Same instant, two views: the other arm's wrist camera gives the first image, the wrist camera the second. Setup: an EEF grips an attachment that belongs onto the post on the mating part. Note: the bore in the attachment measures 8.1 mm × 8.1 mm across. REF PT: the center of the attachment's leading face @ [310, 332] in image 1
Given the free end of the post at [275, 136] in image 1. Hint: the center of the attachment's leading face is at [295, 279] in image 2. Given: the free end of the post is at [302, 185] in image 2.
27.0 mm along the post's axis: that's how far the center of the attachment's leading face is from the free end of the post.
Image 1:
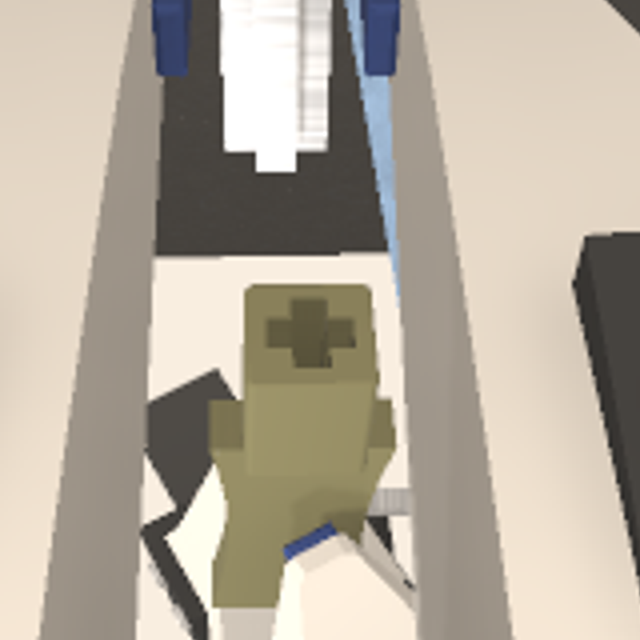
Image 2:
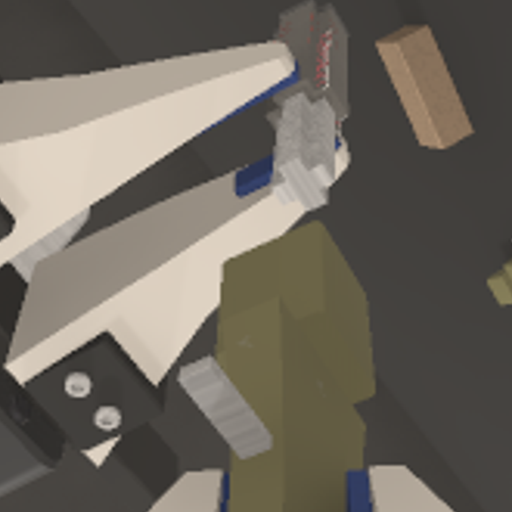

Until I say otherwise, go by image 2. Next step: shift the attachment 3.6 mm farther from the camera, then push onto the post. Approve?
Not yet. Swing the attachment's rear end 2° left, pivoting on its leading end. Then make that move, and push it straight on.
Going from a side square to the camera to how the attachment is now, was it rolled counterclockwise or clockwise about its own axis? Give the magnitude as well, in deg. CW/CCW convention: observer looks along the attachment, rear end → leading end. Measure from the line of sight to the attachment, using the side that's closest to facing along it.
Counterclockwise, 27°
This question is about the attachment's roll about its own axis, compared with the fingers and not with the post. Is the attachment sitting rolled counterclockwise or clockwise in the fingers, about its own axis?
Counterclockwise
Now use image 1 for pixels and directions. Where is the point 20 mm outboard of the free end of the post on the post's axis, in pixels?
[275, 299]
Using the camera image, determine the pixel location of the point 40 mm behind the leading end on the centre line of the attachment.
[293, 534]
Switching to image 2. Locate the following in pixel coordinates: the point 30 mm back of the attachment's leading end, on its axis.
[298, 479]
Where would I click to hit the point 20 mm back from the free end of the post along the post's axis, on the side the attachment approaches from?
[298, 270]
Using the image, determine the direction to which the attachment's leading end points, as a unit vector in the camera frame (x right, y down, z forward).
[-0.03, -0.72, 0.69]
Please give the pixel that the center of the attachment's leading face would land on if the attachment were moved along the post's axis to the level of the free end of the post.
[302, 161]
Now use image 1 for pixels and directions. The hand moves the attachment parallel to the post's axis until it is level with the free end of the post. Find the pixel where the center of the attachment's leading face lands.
[316, 121]
